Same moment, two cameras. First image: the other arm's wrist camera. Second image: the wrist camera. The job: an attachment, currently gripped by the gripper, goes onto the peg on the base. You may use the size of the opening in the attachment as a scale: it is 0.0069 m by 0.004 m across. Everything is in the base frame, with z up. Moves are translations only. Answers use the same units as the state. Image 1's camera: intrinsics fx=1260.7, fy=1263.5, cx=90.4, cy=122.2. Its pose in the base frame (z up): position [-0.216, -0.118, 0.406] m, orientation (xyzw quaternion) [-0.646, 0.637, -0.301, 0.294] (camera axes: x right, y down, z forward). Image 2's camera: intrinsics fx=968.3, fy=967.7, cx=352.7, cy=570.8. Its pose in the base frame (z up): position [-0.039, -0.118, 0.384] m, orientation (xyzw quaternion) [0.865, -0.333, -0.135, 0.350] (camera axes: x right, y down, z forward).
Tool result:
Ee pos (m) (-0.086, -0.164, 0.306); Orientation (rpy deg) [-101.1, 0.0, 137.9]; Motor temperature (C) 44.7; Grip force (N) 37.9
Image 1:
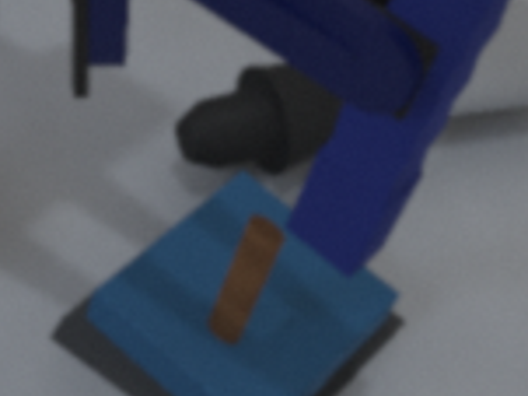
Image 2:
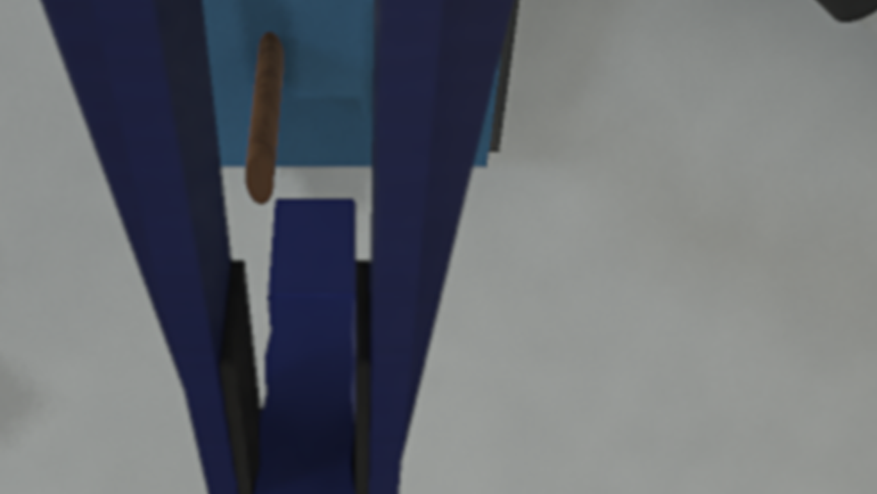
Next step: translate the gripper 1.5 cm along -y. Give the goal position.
(-0.086, -0.179, 0.306)
